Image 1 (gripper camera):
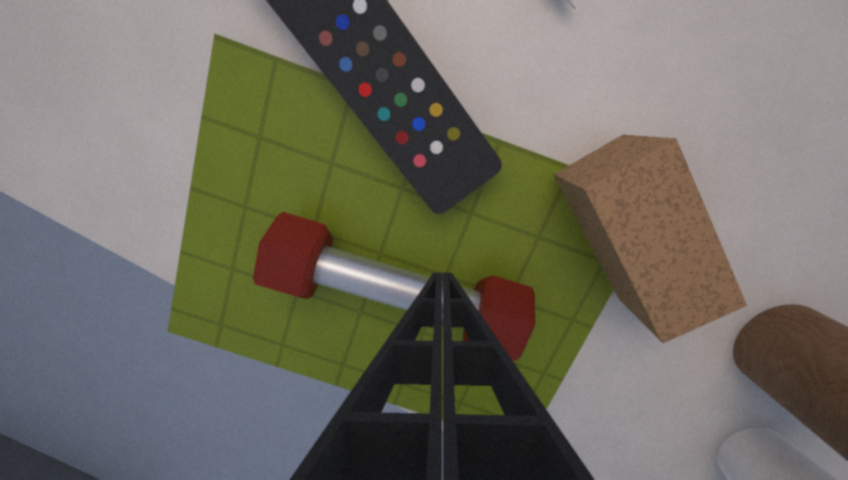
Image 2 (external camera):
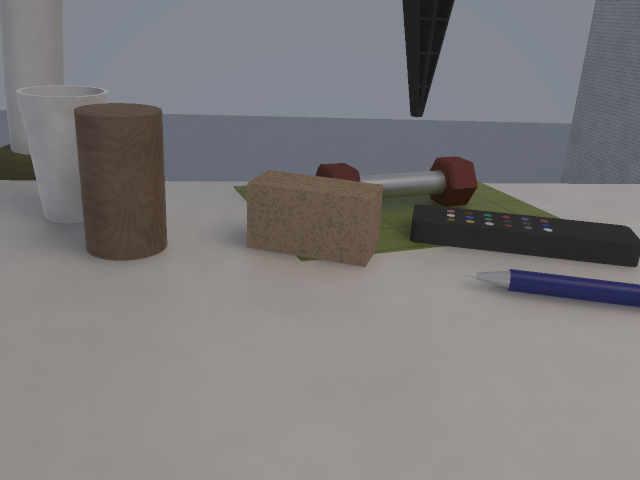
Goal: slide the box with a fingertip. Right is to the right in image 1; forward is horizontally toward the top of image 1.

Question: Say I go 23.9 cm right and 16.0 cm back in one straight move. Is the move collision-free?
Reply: No
